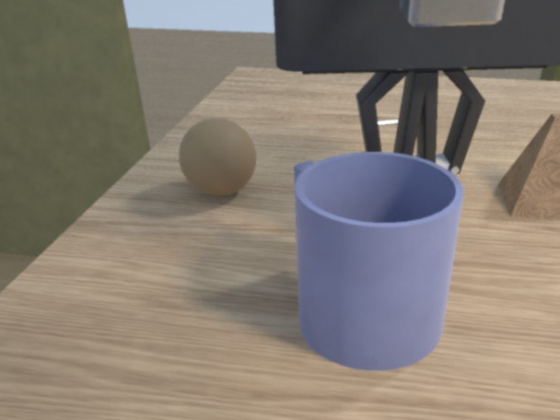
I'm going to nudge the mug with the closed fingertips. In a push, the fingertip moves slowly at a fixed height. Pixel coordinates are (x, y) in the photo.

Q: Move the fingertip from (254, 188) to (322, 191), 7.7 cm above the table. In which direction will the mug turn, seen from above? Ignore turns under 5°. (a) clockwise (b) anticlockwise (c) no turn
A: c
